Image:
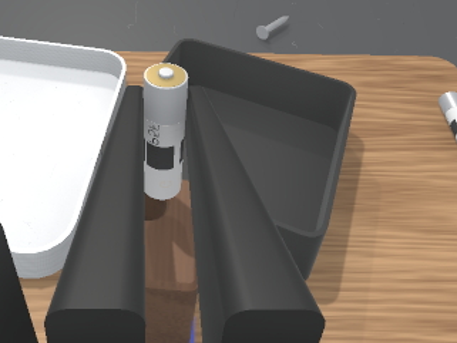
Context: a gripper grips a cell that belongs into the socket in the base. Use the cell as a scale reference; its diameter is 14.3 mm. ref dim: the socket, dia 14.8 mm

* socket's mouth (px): (147,202)
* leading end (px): (161,185)
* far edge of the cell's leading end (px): (162,171)
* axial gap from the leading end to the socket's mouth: 10.6 mm
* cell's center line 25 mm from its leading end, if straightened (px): (164,137)
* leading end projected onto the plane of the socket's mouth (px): (160,203)
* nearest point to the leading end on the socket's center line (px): (148,184)

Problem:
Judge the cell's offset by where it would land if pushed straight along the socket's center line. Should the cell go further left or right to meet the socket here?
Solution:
left

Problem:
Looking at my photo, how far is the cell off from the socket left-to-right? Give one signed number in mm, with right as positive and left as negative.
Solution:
+4.9 mm

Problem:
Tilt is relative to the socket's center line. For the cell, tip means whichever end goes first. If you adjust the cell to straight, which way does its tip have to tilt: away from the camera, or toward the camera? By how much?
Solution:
Away from the camera, 3.7 degrees

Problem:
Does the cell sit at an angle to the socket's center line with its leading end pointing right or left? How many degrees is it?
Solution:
1.0° right
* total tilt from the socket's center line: 3.9°
